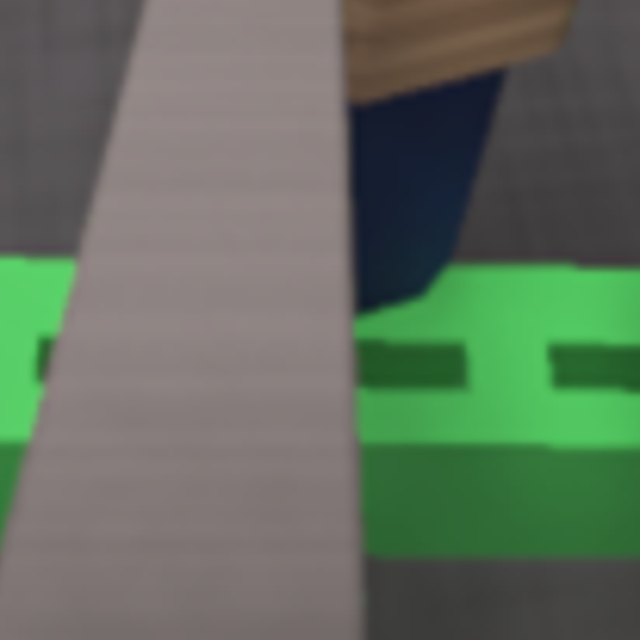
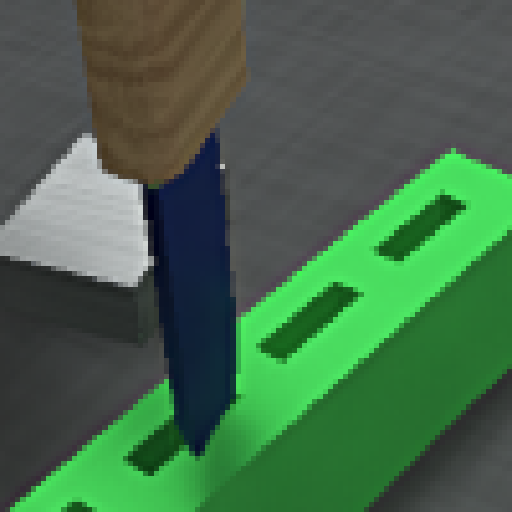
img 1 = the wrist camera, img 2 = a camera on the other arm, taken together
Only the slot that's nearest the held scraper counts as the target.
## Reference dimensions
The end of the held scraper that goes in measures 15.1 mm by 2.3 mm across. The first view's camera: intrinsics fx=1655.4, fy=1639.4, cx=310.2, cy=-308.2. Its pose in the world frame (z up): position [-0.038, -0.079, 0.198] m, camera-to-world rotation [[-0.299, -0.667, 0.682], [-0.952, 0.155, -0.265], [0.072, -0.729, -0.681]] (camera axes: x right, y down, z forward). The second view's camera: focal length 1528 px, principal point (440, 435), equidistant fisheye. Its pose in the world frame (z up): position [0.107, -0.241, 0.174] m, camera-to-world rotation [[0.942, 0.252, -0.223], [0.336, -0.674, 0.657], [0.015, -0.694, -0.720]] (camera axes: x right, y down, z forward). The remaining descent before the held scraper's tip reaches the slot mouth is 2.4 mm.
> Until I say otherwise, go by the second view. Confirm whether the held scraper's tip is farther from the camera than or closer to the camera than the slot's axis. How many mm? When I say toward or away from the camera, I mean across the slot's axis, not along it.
closer, 2.8 mm
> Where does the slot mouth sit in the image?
(182, 427)
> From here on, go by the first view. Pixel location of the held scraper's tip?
(371, 309)
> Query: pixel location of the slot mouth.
(381, 364)
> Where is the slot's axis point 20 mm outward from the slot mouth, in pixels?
(403, 270)
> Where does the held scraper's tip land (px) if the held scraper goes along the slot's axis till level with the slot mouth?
(369, 319)
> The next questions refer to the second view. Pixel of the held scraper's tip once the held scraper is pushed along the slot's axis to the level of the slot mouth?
(215, 438)
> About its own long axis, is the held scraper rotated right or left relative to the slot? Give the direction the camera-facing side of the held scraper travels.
right
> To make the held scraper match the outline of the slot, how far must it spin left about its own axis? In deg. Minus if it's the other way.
18
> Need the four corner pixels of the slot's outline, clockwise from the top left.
(121, 459), (213, 381), (242, 397), (150, 477)
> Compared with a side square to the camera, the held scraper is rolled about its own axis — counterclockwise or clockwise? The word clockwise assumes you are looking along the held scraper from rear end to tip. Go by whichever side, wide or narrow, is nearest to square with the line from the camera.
clockwise
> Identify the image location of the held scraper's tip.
(213, 425)
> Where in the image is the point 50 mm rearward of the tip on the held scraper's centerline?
(174, 108)
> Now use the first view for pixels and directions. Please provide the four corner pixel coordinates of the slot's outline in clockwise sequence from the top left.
(294, 338), (466, 341), (470, 390), (294, 388)
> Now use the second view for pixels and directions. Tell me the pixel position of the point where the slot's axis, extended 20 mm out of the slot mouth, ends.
(166, 314)
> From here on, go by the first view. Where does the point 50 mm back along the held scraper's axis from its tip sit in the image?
(438, 22)
